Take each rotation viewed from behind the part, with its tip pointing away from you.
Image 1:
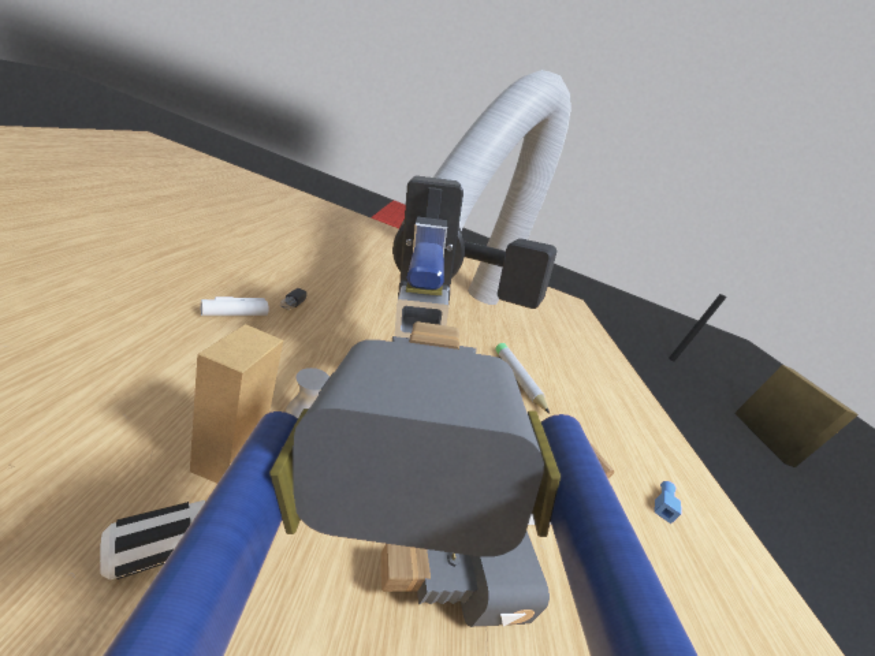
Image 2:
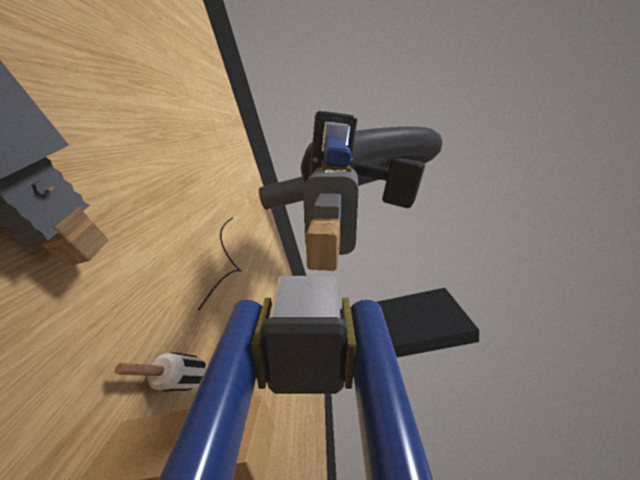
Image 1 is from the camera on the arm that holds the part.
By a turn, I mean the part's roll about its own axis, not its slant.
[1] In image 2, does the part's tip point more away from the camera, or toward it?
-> toward
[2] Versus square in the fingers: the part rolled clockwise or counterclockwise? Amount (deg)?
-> clockwise, 7°
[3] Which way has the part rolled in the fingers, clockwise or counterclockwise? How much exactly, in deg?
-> clockwise, 7°
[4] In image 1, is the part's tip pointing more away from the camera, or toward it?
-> away
